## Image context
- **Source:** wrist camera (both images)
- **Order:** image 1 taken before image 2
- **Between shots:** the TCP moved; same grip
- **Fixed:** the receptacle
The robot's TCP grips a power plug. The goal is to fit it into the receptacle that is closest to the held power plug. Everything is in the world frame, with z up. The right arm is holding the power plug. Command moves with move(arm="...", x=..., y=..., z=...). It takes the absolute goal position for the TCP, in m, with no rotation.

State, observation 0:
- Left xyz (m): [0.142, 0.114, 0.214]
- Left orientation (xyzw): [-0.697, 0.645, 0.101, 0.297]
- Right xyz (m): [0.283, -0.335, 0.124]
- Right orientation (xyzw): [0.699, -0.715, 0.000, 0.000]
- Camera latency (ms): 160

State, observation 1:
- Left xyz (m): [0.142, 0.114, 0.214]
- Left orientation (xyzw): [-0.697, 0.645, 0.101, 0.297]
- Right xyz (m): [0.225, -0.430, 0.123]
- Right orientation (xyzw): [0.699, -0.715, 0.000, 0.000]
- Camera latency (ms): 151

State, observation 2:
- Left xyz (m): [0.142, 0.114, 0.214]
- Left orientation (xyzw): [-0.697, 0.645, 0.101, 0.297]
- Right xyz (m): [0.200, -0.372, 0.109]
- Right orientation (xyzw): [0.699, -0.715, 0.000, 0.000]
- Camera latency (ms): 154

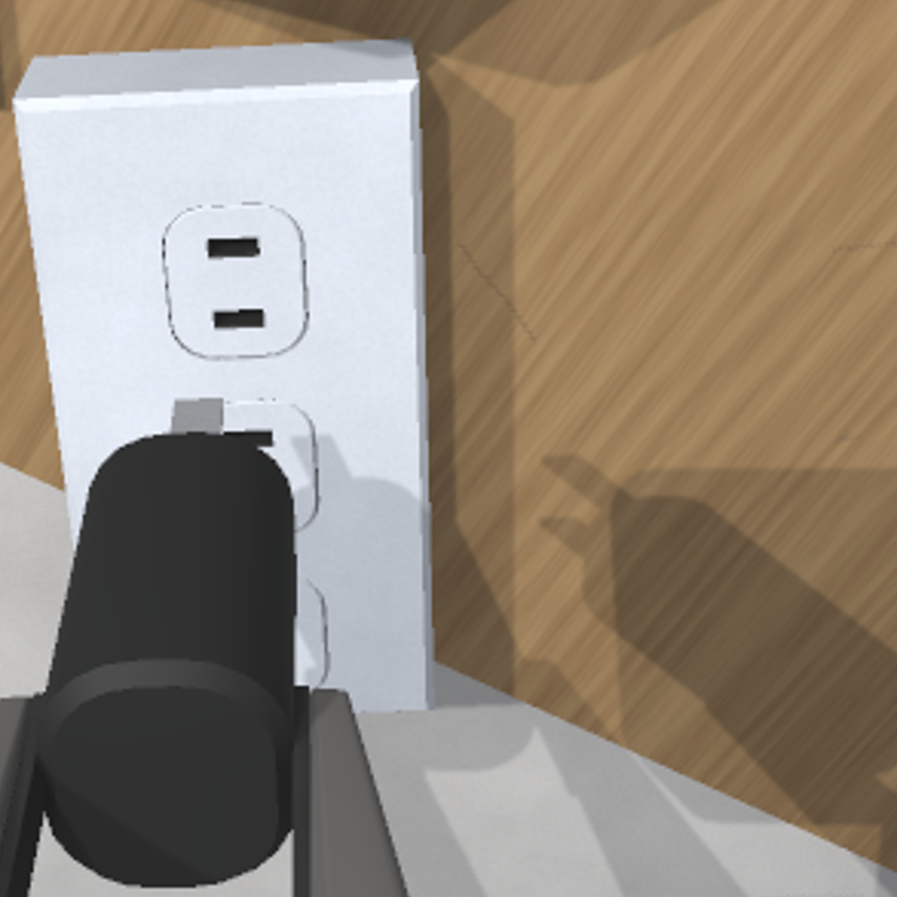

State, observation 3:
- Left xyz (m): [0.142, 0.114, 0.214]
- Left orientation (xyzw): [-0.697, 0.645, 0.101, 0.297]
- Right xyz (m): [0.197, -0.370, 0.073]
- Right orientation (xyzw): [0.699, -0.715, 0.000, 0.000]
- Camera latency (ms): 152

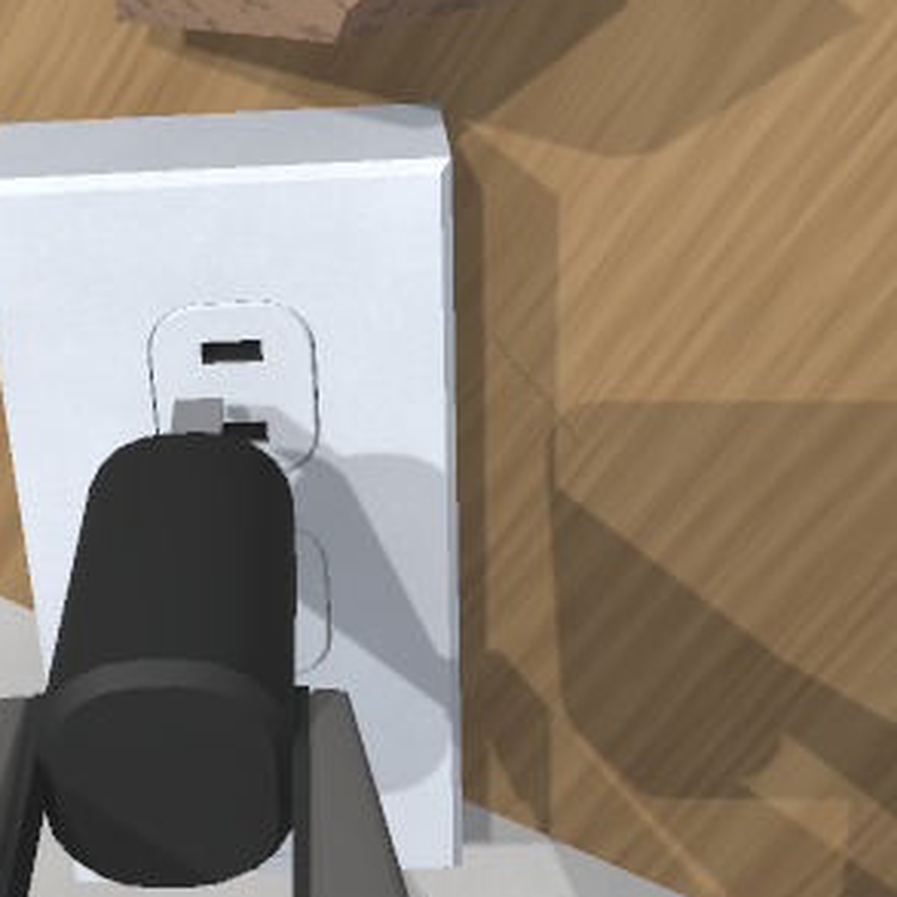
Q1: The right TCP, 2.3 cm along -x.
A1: move(arm="right", x=0.174, y=-0.370, z=0.073)
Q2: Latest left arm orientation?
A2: [-0.697, 0.645, 0.101, 0.297]
